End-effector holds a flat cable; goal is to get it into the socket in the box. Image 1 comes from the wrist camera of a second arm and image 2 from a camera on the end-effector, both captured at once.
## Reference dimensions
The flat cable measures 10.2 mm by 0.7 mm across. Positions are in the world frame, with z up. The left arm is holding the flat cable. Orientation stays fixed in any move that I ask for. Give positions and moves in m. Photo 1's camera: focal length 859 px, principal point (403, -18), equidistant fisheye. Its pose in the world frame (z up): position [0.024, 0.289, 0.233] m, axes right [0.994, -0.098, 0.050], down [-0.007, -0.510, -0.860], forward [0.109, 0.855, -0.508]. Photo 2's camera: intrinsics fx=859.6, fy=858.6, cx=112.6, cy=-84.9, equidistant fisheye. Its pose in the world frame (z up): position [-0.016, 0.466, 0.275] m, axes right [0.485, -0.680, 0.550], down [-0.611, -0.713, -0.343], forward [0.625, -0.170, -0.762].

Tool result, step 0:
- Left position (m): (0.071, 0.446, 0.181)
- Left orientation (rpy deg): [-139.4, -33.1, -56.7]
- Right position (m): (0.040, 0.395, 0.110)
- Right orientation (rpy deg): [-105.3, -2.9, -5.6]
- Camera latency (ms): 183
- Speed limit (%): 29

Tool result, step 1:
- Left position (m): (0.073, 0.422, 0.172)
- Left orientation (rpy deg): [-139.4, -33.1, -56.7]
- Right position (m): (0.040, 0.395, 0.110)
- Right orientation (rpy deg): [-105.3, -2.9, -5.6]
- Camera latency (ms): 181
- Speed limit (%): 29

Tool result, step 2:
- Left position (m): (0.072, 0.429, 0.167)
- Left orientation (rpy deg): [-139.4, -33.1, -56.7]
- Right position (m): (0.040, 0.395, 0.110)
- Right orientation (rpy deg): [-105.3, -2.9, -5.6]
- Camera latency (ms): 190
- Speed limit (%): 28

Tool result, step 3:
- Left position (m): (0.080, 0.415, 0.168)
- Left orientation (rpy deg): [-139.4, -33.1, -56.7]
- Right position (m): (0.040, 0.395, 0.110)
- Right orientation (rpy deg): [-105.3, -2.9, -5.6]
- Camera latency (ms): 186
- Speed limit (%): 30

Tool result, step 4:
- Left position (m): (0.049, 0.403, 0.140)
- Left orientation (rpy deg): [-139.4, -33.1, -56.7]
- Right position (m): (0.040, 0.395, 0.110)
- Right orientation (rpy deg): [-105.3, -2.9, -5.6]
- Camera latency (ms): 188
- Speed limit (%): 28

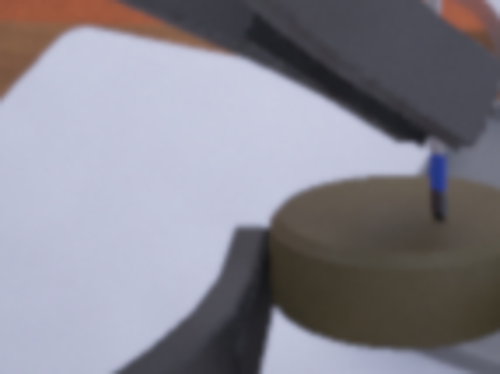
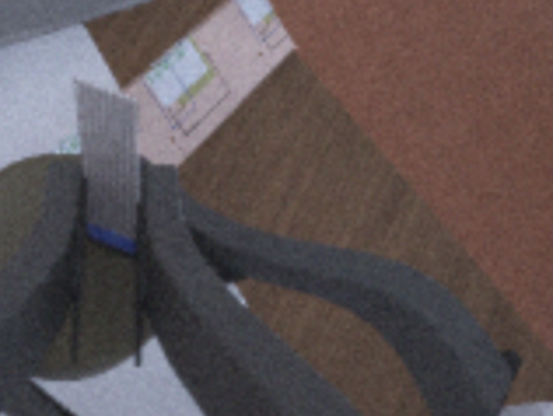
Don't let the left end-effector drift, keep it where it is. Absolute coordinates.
(0.049, 0.403, 0.140)
